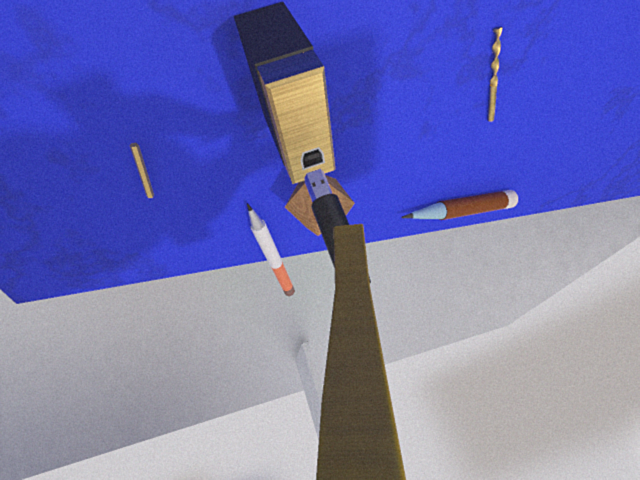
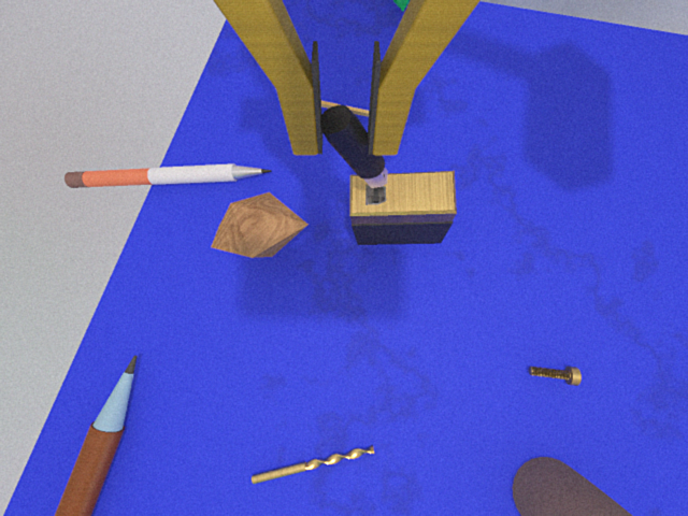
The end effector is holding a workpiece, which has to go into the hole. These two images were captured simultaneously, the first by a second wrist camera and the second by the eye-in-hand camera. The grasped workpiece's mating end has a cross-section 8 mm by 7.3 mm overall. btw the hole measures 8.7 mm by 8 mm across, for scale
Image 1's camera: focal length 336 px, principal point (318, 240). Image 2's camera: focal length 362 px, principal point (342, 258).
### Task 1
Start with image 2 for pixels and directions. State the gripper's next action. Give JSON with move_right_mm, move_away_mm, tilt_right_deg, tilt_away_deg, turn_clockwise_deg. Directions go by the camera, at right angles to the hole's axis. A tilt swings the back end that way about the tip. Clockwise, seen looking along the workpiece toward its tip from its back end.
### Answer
{"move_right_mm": -2.1, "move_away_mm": -2.7, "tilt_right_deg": 16, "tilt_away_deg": -1, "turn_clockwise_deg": 1}
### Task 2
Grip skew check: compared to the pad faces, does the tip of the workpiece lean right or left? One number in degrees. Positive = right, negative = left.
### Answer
23
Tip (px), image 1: (313, 175)
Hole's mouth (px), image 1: (312, 158)
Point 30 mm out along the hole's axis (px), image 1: (337, 211)
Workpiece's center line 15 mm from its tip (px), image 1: (326, 208)
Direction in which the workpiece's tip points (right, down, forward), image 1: [-0.34, -0.90, 0.29]
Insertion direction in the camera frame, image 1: [-0.32, -0.78, 0.54]
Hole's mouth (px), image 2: (375, 194)
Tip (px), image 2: (379, 178)
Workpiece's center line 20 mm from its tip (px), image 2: (363, 157)
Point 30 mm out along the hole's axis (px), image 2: (373, 164)
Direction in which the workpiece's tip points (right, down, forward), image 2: [0.39, 0.20, 0.90]
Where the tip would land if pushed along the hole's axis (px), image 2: (380, 188)
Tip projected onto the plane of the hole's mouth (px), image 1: (305, 156)
